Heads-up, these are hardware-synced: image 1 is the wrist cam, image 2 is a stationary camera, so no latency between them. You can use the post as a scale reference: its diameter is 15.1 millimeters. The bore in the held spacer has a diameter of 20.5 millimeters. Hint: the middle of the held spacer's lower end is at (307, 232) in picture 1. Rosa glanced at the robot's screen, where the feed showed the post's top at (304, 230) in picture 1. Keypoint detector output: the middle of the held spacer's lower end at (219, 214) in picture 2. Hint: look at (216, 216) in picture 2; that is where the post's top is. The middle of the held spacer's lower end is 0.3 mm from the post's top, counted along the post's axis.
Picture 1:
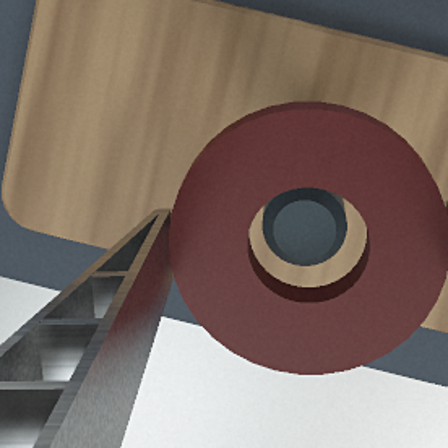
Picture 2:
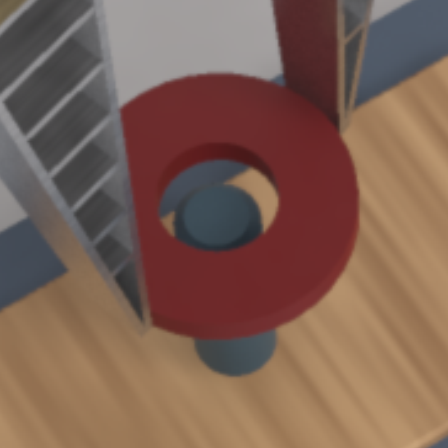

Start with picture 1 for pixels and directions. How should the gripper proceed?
It's lined up and straight, so slide it straight on.
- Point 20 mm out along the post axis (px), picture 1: (306, 279)
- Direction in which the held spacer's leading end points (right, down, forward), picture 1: [0.06, -0.18, 0.98]
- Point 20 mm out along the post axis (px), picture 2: (207, 156)
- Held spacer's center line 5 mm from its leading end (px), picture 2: (217, 199)
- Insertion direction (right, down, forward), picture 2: [-0.03, 0.33, 0.94]
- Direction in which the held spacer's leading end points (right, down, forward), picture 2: [-0.04, 0.33, 0.94]
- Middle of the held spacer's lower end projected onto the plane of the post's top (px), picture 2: (219, 215)
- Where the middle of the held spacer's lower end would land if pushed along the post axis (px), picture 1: (307, 231)
